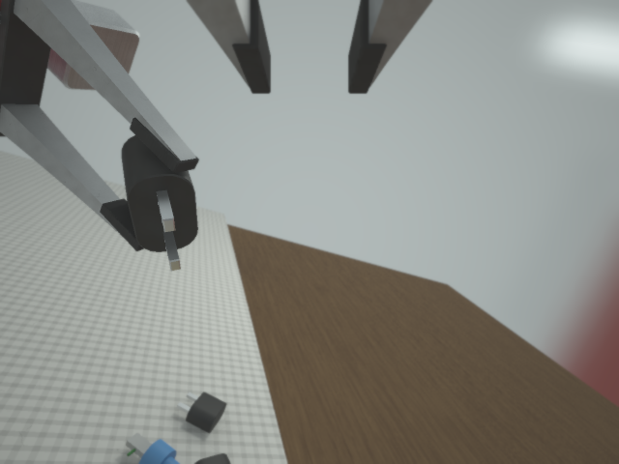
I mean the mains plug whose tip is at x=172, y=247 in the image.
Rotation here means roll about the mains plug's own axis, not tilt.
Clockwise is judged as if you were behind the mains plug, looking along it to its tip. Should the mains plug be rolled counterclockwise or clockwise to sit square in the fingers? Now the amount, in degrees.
24 degrees counterclockwise
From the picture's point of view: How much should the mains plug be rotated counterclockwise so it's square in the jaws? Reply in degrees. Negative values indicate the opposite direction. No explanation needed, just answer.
-24
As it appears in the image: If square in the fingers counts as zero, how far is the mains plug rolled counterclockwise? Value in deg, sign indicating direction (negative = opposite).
24
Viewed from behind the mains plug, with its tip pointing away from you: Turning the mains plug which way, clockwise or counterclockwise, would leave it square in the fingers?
counterclockwise
